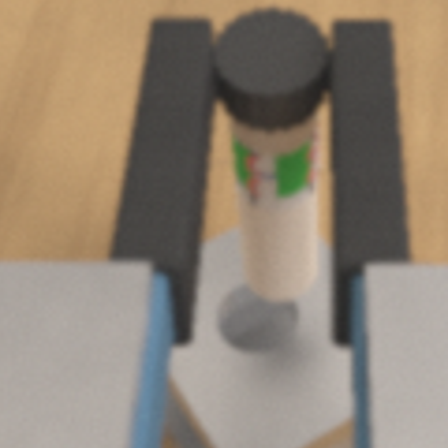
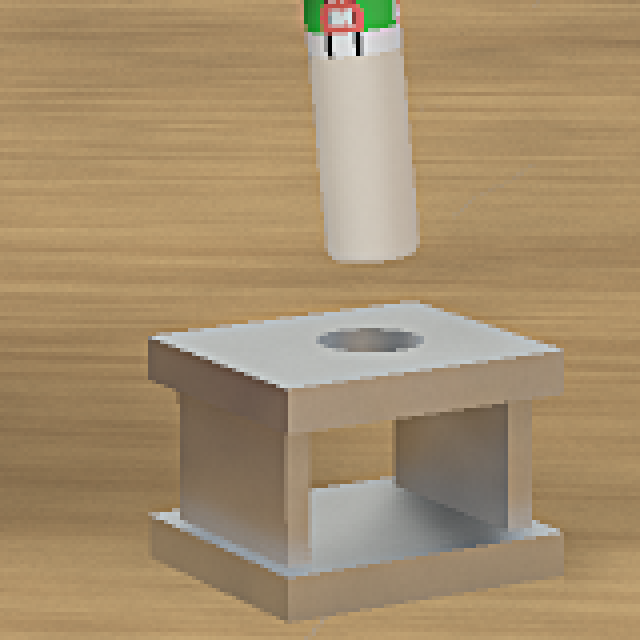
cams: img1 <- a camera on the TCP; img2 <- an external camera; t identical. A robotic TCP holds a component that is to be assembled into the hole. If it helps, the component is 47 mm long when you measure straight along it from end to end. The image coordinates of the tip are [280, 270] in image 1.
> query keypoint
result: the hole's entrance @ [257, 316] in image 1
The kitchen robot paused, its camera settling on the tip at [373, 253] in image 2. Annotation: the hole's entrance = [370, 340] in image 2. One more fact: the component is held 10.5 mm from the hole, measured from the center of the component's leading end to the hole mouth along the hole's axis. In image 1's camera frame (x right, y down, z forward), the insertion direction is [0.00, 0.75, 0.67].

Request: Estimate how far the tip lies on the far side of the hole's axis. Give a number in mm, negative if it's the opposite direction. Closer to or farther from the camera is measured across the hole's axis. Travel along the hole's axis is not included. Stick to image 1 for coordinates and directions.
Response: 0.2
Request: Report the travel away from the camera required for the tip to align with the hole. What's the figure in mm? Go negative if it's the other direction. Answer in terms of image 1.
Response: -0.2
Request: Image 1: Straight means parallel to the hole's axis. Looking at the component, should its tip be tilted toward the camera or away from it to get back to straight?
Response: toward
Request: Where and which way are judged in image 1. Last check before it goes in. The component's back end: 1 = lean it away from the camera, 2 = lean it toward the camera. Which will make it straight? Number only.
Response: 1
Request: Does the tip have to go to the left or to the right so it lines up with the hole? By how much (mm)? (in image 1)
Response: Left, 3.5 mm
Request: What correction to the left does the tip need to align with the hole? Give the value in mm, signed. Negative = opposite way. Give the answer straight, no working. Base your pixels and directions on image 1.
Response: 3.5
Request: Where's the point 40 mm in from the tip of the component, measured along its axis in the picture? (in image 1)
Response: [272, 88]
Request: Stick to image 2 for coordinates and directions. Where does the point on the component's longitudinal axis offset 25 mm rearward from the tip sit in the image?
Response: [353, 30]
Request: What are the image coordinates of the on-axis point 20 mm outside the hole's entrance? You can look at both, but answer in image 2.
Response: [369, 163]
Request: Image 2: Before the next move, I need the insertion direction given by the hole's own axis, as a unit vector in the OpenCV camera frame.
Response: [0.01, 0.99, 0.14]
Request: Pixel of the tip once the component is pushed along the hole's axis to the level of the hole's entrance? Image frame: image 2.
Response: [374, 347]
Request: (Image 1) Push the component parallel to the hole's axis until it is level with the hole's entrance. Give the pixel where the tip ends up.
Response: [281, 314]
